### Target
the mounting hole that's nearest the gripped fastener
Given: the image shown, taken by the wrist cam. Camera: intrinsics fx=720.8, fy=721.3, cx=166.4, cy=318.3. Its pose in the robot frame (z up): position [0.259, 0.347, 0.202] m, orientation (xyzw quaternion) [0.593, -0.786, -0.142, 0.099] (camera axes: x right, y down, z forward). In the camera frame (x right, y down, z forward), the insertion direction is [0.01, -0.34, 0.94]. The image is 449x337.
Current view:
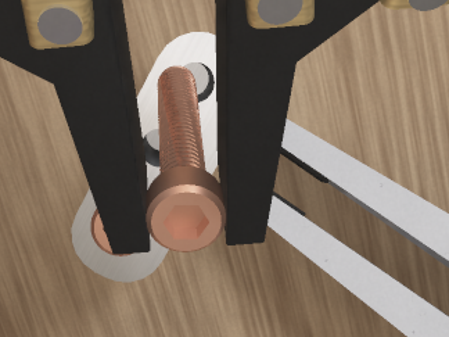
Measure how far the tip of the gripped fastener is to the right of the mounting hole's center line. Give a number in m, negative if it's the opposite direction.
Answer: -0.0041
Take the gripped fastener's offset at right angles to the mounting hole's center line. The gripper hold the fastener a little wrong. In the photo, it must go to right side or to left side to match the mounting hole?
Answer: Right side
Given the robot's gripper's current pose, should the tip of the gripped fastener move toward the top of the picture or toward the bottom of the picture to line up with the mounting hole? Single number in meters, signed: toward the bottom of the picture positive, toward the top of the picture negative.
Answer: 0.0002
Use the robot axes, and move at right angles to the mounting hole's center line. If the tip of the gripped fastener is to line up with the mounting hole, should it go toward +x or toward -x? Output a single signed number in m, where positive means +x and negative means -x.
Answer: -0.0013
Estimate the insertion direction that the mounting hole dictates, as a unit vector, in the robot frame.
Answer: [0.00, 0.00, -1.00]
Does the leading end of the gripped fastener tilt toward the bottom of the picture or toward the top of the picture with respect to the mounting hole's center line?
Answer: Up
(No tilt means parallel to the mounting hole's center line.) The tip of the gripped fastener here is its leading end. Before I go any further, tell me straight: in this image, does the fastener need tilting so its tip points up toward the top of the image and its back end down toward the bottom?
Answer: No
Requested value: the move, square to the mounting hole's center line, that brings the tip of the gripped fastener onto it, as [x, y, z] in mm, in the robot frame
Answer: [-1.3, -3.8, 0.0]
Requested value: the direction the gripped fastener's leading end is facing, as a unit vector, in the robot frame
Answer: [0.36, -0.07, -0.93]
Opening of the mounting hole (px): [195, 82]
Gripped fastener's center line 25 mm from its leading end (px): [180, 141]
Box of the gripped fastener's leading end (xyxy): [158, 65, 195, 100]
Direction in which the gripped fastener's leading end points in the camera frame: [-0.02, -0.66, 0.75]
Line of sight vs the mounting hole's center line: 2°
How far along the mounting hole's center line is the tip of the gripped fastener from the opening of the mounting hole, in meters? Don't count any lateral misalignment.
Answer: Hard to tell from nearly end-on: roughly 0.0040 to 0.0220 m. A look from the side would settle it.
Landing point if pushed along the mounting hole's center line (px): [176, 81]
